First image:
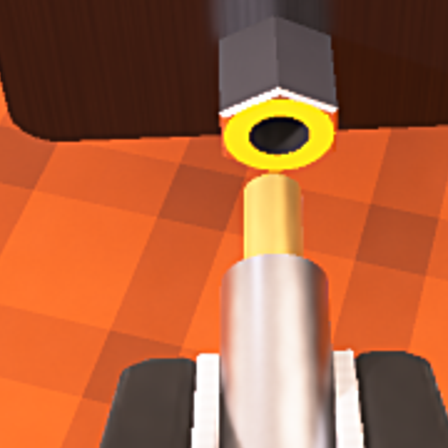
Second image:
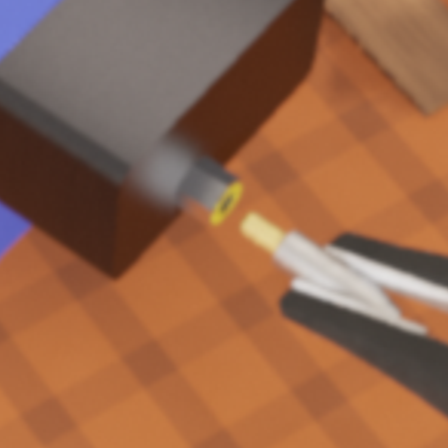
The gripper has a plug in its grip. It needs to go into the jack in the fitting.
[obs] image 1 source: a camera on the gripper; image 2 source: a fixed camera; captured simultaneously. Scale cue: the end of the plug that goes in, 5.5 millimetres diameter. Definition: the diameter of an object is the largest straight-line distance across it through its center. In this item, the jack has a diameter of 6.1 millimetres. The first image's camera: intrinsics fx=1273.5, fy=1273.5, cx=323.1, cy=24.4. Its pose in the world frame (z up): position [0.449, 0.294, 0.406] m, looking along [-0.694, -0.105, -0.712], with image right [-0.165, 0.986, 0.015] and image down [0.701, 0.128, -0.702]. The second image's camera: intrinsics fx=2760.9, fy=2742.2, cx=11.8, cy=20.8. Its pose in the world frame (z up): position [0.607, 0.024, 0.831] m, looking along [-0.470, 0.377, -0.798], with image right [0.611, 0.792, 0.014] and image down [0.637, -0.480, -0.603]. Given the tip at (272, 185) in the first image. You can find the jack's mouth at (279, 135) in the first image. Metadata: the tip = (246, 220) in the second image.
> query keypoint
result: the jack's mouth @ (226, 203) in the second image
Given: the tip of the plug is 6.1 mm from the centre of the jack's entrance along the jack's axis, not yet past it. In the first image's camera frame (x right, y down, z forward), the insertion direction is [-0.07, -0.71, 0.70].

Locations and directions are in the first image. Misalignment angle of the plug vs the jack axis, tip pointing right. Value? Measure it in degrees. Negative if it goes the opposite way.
+1

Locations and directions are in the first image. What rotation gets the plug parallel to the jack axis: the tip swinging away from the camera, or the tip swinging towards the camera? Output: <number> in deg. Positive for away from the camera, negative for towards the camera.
0
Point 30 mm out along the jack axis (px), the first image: (294, 416)
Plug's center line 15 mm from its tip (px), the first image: (275, 323)
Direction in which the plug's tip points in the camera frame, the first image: [-0.05, -0.72, 0.70]
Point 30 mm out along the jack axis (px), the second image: (335, 275)
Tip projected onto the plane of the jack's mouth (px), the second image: (224, 206)
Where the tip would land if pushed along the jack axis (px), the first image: (270, 135)

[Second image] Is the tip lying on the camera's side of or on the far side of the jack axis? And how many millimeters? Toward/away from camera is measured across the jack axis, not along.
0.5 mm to the camera's side
